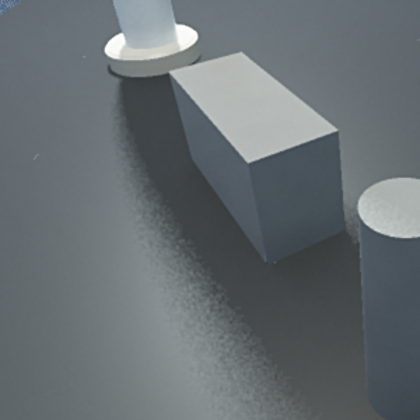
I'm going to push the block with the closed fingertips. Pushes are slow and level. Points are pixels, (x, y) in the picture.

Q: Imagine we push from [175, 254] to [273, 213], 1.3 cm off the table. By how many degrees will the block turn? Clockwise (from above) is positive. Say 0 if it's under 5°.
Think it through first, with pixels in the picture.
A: In the picture, it goes mostly right.
The center of mass is at [253, 147]. Projected to the push's height, it's at [258, 175].
The push's line passes below the center of mass.
Pushing right, below the center of mass, turns it counterclockwise.
Answer: -36
